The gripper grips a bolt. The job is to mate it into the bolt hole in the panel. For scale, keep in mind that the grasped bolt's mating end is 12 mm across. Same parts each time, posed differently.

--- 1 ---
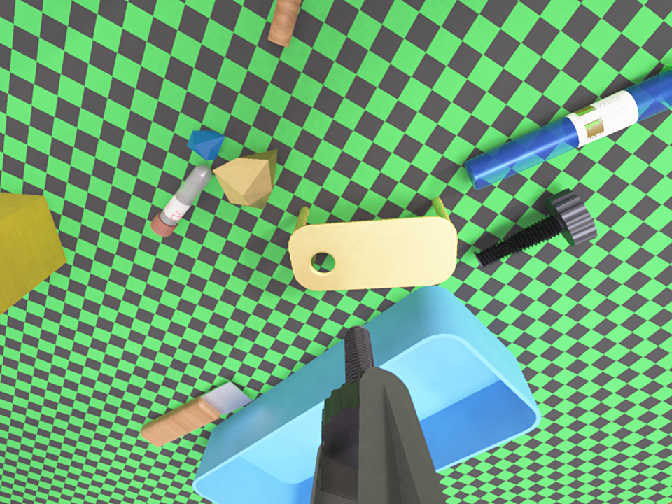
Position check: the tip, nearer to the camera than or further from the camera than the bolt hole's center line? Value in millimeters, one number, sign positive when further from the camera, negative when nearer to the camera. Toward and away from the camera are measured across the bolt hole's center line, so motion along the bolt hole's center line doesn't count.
12
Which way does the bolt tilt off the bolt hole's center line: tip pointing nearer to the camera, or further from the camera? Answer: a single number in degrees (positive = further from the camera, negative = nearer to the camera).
7
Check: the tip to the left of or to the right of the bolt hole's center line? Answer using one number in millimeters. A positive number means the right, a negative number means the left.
19
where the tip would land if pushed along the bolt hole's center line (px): (358, 286)
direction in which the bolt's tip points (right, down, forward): [0.00, -0.40, 0.92]

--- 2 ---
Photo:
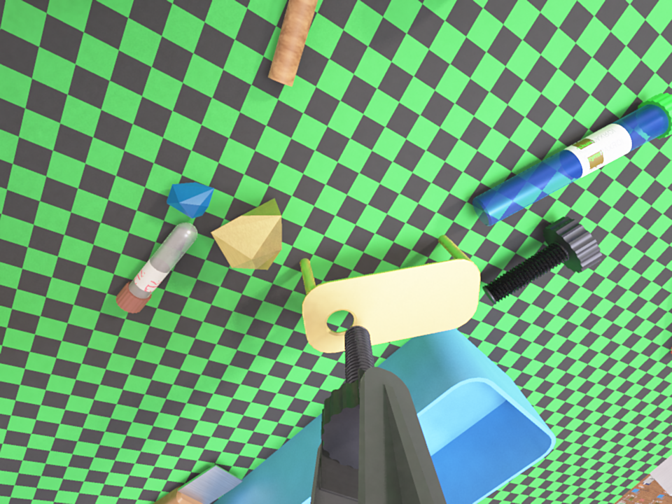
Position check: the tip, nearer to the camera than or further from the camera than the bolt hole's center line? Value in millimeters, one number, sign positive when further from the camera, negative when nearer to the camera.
4
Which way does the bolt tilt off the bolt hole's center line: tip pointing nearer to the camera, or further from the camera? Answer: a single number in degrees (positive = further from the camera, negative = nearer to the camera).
7
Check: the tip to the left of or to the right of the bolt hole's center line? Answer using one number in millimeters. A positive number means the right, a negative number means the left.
5
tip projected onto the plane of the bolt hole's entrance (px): (353, 325)
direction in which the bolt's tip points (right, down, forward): [0.00, -0.40, 0.92]

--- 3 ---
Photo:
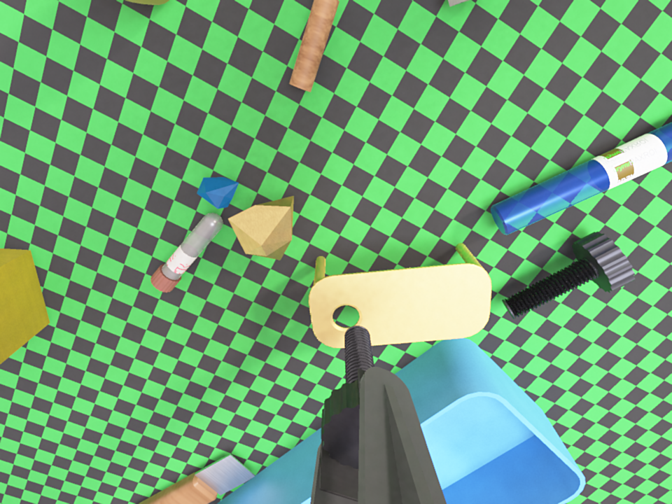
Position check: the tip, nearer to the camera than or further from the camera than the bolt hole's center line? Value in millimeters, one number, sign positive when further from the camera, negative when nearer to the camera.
3
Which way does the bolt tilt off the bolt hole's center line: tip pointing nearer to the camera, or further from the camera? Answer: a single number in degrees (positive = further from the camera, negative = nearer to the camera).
0
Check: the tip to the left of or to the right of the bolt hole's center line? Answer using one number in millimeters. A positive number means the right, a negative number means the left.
5
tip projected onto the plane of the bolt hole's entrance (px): (355, 322)
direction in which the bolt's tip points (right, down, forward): [0.00, -0.40, 0.92]

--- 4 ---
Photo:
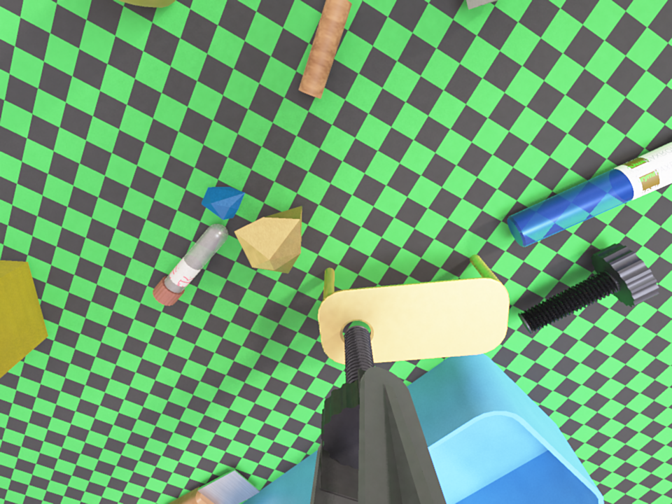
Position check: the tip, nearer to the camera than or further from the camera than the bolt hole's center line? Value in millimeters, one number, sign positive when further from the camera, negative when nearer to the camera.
0
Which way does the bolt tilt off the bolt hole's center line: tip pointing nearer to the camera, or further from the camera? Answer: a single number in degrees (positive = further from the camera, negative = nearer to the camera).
0
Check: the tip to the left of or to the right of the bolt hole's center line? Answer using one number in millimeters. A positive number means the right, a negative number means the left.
0
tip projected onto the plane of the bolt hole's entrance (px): (356, 333)
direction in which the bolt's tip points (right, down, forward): [0.00, -0.40, 0.92]

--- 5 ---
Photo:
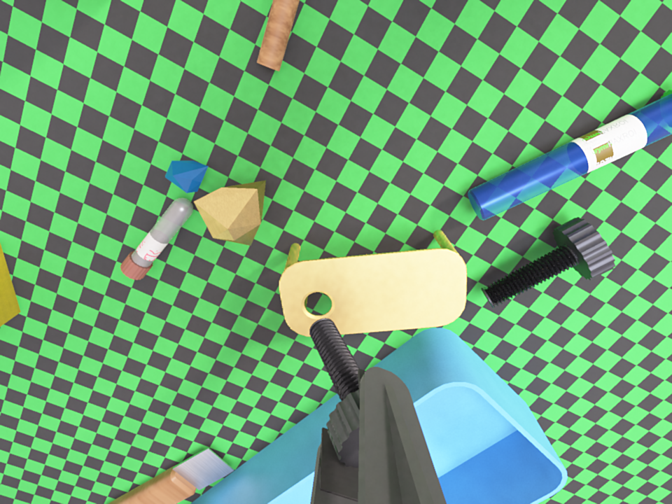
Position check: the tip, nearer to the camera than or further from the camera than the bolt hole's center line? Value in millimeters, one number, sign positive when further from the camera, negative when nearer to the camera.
4
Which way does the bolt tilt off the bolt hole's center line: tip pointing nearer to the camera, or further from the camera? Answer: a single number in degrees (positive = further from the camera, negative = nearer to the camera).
-8
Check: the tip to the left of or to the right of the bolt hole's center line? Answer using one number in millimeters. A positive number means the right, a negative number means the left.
2
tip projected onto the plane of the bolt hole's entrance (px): (322, 312)
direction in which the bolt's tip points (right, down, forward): [-0.37, -0.51, 0.78]

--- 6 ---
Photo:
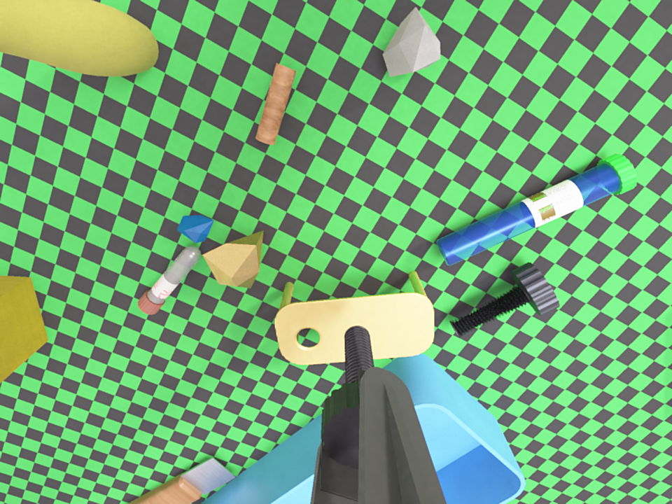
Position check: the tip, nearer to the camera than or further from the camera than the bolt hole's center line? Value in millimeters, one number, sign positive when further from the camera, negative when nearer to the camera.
-23
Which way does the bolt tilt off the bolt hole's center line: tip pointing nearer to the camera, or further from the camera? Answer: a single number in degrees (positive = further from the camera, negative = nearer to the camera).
0
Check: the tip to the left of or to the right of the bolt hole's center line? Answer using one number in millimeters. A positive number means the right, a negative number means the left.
24
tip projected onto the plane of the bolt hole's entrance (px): (354, 302)
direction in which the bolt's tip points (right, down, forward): [0.00, -0.40, 0.92]
